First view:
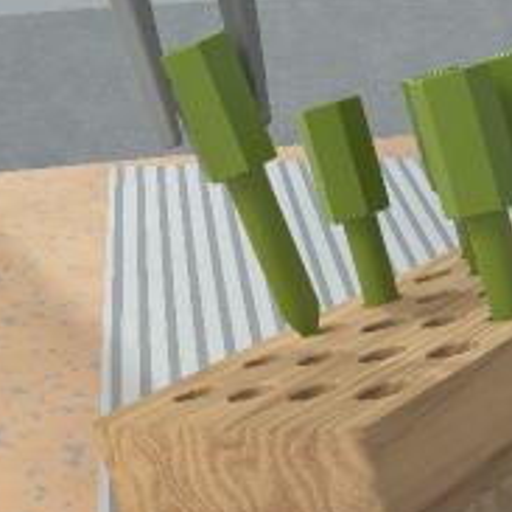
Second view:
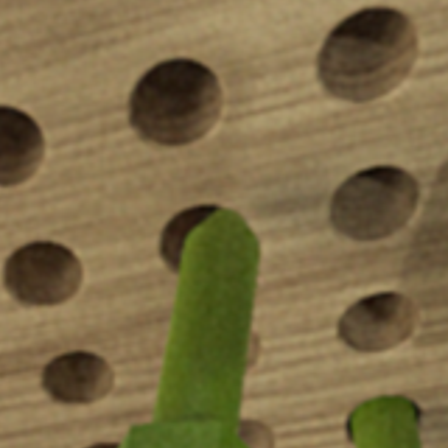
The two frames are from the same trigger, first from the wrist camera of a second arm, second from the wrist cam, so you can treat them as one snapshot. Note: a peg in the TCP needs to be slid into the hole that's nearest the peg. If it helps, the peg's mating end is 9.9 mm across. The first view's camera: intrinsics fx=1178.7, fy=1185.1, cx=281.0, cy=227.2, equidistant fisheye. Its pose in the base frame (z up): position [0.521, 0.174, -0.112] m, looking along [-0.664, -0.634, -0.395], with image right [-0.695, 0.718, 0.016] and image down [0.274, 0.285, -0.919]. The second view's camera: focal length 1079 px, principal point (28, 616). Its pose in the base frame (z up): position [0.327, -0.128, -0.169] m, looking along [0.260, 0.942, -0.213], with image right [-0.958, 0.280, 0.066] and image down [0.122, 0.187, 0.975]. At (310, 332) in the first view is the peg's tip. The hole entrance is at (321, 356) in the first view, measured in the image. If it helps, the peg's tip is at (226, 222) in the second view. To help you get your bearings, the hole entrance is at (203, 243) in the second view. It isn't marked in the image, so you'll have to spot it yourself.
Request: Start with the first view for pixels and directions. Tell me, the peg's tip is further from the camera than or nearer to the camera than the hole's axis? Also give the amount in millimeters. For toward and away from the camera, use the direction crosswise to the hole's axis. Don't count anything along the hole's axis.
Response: further, 7 mm
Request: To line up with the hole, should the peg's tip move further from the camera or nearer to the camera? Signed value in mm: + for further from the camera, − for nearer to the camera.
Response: -7
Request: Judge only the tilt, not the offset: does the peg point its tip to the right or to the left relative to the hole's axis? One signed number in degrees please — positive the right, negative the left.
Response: +6
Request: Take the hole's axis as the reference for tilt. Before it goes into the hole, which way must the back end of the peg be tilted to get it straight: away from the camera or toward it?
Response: The back end must be tilted 6° away from the camera.
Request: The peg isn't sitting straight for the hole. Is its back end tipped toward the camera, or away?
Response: Toward
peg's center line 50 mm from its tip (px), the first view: (231, 144)
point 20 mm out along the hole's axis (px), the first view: (298, 276)
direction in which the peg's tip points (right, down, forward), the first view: [0.38, 0.90, 0.21]
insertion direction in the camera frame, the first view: [0.28, 0.95, 0.10]
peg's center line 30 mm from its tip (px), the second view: (201, 384)
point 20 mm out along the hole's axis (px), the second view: (209, 337)
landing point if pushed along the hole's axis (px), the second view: (225, 201)
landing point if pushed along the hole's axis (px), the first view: (315, 351)
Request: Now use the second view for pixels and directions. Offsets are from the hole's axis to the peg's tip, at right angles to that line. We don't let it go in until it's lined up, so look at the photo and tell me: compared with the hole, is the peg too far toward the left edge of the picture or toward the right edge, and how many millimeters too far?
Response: Toward the right edge, 3 mm
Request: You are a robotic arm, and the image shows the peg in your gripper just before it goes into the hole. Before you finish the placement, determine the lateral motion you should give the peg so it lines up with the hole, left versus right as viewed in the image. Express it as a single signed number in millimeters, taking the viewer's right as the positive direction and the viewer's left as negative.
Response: -3 mm
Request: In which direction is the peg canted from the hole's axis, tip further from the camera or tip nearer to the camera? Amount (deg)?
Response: nearer, 1°
